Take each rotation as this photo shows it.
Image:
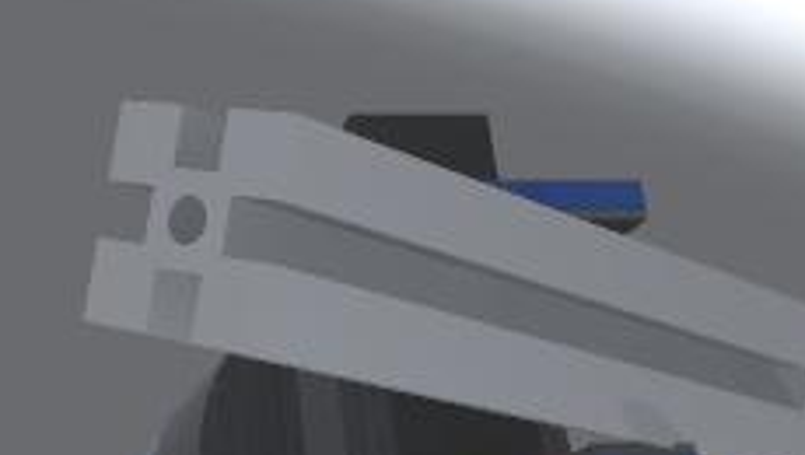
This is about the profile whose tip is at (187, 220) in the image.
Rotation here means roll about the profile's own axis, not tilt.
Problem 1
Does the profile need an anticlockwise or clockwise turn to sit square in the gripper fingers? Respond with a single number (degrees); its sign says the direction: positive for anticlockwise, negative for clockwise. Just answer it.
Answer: +18
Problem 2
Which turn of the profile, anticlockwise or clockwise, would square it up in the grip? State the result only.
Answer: Anticlockwise
